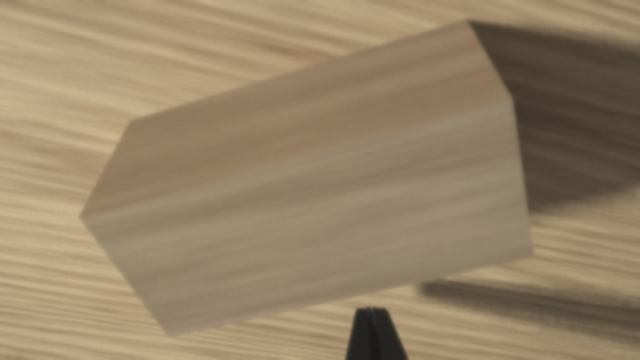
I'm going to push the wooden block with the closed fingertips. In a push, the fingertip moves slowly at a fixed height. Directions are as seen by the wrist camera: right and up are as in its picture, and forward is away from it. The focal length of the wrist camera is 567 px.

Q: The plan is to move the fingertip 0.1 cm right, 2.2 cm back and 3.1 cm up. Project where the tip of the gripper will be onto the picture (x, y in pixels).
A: [388, 175]

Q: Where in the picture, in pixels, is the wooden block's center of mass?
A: [313, 182]

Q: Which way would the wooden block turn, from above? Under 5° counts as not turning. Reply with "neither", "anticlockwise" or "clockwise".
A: anticlockwise

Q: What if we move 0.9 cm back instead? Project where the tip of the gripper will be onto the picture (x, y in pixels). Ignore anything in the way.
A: [374, 325]
